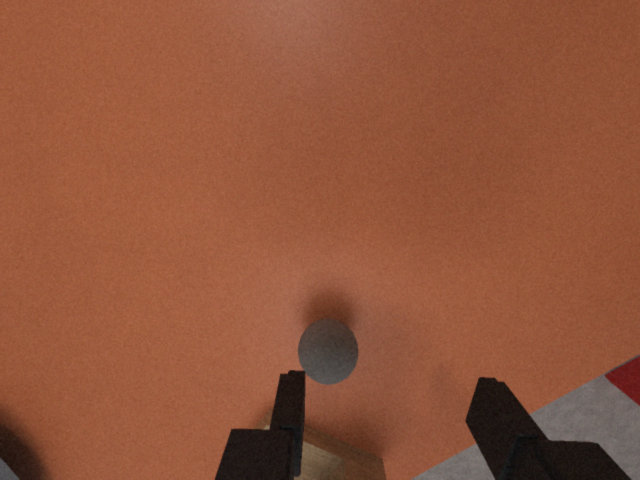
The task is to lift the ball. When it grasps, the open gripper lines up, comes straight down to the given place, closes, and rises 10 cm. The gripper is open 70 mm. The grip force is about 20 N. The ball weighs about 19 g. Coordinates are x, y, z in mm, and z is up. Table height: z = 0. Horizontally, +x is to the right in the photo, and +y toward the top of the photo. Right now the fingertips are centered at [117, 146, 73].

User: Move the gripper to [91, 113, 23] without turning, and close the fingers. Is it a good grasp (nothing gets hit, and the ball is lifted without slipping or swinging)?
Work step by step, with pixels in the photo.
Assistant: Open fingertips: [272, 360] and [380, 364]
Their height above the table: 23 mm
Way in: clear.
The fingers overlap it by 16 mm from their tips.
Width at the pads: 38 mm
Once gripped, the pads press on it about 10° from head-on.
Weight: about 19 g
Center of mass: [328, 349], 7 mm horizontally from the middle of where it's gripped
The pads can hold that.
Answer: Yes

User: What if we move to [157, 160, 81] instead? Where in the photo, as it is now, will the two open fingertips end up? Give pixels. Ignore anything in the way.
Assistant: [411, 387] and [601, 394]

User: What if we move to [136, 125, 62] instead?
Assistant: [347, 404] and [490, 410]

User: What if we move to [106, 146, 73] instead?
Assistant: [280, 393] and [446, 399]
